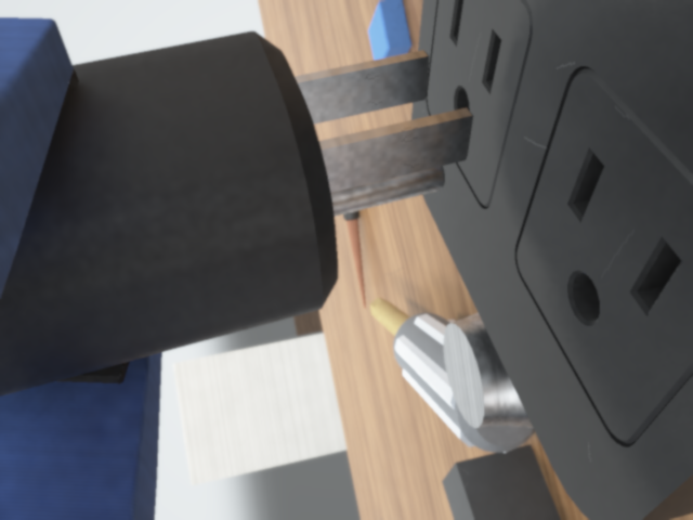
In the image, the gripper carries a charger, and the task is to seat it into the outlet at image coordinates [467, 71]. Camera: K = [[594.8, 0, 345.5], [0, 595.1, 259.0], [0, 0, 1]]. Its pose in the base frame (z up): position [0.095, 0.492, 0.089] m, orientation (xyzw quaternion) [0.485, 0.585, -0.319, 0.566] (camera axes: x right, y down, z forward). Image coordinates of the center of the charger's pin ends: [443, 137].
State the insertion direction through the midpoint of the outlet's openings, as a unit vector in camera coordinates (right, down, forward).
[0.97, -0.18, 0.16]
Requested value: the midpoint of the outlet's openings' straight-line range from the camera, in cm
9.2 cm
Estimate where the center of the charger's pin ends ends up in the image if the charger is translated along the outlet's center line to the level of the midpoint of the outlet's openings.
[506, 127]
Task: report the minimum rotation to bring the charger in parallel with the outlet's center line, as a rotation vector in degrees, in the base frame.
[2, -4, 0]
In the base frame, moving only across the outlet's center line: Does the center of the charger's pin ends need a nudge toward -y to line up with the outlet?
yes
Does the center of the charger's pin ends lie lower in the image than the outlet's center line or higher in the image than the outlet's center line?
lower
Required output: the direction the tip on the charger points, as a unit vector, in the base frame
[-0.07, -0.03, -1.00]
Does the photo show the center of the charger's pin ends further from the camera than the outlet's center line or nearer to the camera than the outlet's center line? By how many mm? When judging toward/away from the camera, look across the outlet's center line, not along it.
11.1 mm nearer
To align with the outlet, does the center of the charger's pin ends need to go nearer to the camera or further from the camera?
further
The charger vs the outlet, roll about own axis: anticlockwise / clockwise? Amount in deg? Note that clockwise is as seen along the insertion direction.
0°
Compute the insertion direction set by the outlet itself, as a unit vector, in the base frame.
[0.00, 0.00, -1.00]
